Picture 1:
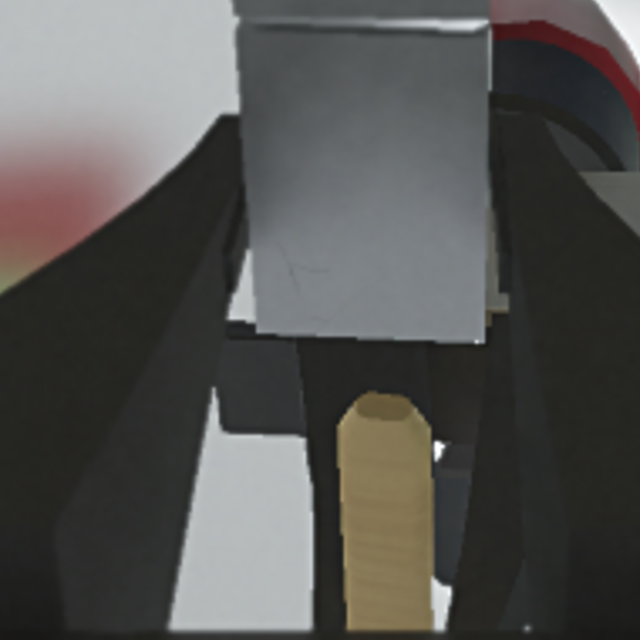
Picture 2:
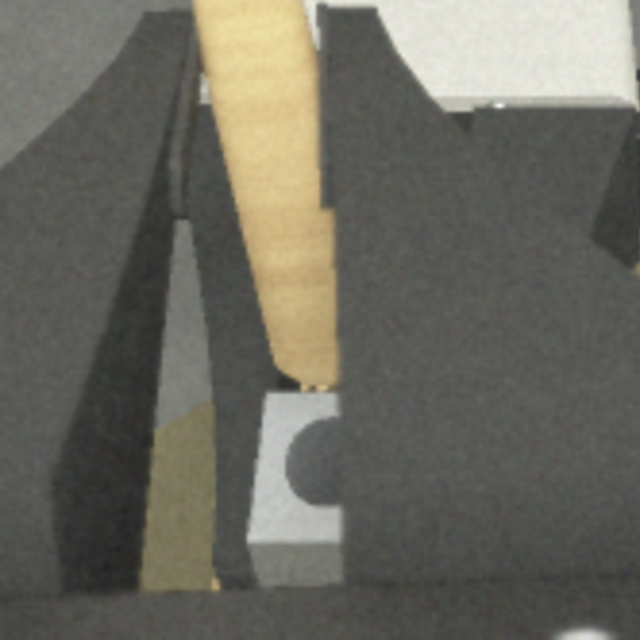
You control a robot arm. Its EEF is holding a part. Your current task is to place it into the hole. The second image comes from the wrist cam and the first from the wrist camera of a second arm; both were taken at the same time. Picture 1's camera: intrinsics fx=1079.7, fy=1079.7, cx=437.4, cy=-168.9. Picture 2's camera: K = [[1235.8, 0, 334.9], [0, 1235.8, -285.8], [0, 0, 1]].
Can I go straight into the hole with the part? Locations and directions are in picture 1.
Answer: No. Roll the part 5° clockwise, as seen from its back end. Then push it straight in.
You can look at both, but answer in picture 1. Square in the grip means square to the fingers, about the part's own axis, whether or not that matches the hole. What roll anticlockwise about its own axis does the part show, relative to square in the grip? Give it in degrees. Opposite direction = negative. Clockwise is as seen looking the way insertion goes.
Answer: 0
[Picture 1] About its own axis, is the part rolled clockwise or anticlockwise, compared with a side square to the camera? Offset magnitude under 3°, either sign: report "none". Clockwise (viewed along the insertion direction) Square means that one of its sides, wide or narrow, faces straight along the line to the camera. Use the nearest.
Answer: Anticlockwise
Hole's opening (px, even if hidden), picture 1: [379, 276]
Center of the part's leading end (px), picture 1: [383, 407]
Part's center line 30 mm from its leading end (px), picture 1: [389, 587]
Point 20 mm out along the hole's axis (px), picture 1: [383, 413]
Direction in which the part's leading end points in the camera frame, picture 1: [-0.01, -0.94, -0.33]
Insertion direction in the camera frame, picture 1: [0.00, -0.94, -0.33]
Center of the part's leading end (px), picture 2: [326, 369]
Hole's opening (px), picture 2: [349, 460]
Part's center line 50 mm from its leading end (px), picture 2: [258, 51]
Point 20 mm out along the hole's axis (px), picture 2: [327, 361]
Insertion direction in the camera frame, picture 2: [0.13, 0.87, 0.48]
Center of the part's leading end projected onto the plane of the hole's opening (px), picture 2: [348, 469]
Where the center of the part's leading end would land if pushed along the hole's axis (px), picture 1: [380, 270]
